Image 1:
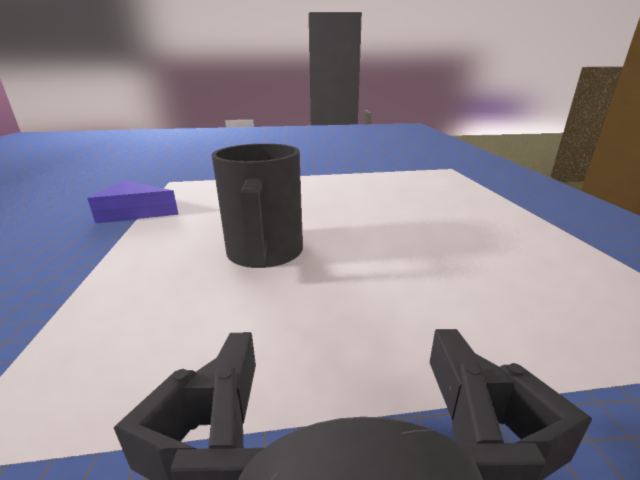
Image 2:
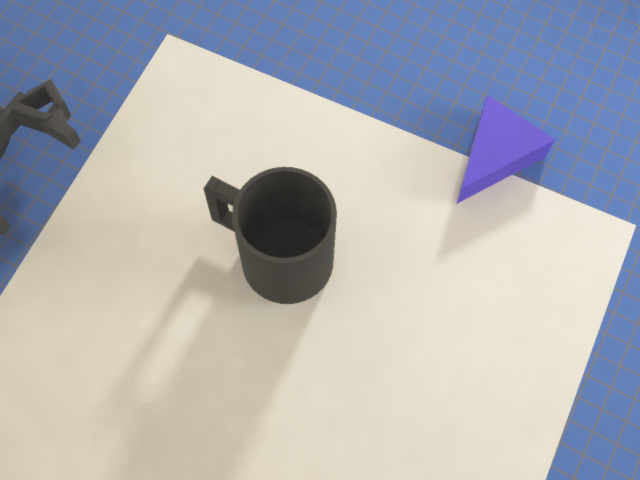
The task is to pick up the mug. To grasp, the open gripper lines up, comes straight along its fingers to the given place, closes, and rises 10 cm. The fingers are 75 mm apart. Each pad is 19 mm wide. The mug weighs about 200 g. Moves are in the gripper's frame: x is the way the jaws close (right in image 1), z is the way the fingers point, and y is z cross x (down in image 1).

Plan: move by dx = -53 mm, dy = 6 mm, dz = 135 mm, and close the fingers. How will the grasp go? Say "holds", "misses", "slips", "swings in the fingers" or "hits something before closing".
holds
